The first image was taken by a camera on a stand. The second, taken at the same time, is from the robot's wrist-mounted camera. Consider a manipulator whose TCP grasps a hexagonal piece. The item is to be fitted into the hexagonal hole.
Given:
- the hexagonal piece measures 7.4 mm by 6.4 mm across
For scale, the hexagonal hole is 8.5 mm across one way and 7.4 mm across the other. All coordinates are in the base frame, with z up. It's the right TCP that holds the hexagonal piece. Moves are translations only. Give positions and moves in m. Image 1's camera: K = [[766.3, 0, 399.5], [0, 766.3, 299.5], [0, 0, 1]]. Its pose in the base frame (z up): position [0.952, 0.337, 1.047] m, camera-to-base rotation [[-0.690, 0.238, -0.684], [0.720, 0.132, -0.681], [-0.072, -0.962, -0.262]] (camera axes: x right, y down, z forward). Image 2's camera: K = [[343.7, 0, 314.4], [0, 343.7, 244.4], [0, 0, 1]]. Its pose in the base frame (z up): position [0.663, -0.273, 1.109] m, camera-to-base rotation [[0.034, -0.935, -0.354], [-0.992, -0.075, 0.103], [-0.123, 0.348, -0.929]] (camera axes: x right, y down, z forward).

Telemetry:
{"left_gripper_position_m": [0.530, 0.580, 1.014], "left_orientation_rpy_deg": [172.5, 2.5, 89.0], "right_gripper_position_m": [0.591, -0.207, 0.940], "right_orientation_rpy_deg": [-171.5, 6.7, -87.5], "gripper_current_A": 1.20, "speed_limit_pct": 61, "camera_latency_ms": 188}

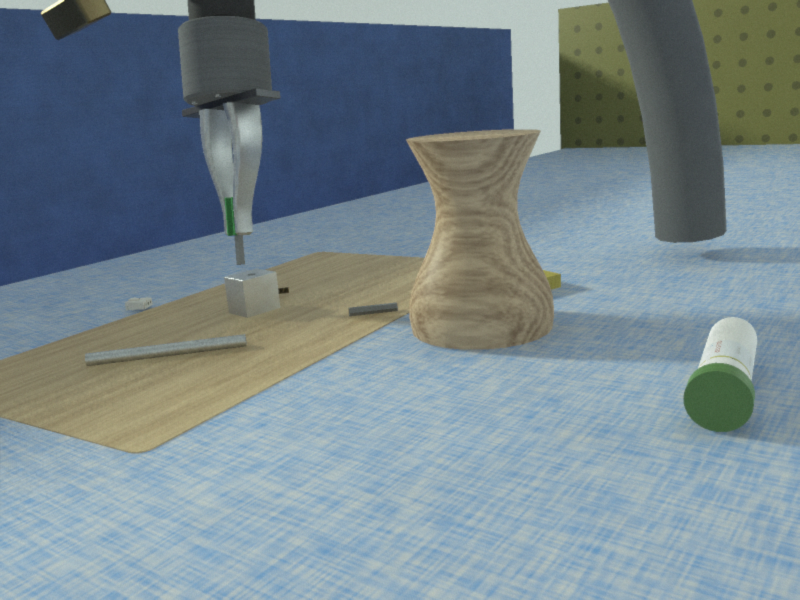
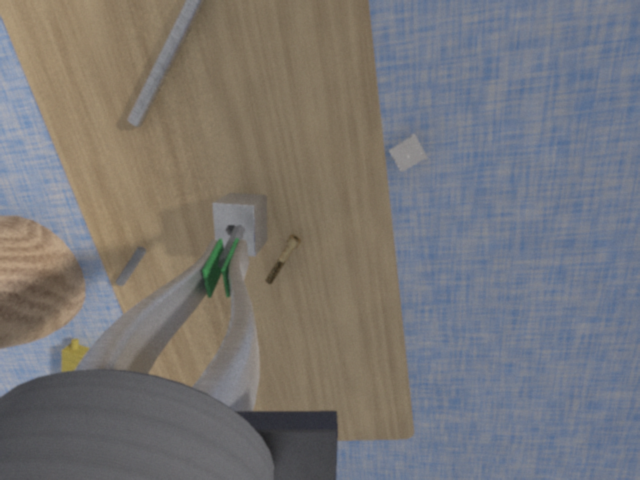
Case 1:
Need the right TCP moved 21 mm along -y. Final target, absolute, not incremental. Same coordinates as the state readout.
[0.591, -0.228, 0.940]
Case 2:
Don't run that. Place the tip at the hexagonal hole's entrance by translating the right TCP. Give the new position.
[0.587, -0.199, 0.932]
